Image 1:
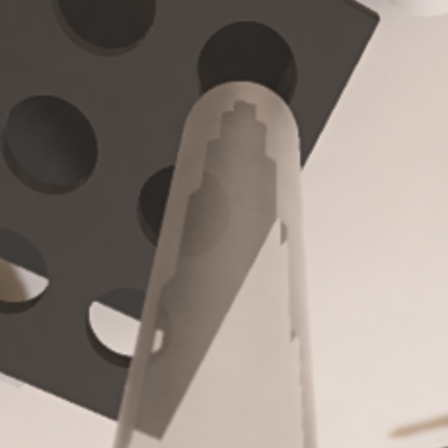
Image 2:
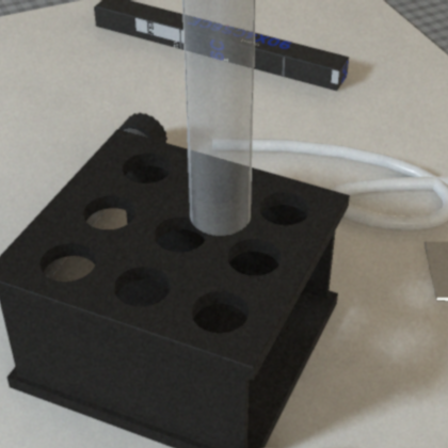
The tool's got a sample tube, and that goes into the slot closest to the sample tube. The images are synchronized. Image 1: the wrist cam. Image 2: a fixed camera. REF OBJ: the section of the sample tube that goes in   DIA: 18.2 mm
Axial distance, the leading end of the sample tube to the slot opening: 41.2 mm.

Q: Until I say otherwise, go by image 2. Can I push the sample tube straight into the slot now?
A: Yes. It's lined up and straight, so push it straight in.
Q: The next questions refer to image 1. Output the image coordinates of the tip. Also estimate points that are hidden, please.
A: (240, 141)
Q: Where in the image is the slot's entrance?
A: (246, 76)
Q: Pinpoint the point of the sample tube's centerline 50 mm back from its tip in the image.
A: (231, 266)
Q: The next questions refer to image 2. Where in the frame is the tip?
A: (220, 217)
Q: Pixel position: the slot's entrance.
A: (220, 311)
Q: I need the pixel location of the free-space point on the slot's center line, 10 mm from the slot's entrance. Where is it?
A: (219, 290)
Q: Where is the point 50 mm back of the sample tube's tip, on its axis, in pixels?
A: (219, 74)
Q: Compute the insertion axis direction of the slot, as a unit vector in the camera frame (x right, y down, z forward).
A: [-0.05, 0.72, 0.69]
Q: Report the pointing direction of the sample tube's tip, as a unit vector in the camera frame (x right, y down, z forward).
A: [-0.05, 0.73, 0.68]
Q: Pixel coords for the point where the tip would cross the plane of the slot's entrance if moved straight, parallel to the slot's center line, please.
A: (221, 311)
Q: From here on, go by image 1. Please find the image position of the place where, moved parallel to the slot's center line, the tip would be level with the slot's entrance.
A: (245, 74)
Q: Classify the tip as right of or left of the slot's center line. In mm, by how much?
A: 0 mm
